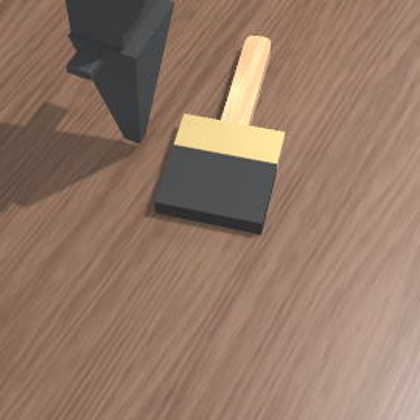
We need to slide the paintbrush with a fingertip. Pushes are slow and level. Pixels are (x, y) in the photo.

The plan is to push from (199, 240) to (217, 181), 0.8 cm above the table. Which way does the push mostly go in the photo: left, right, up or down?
up

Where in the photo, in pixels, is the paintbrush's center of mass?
(229, 143)

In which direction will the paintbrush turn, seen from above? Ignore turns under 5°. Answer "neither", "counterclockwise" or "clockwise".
neither
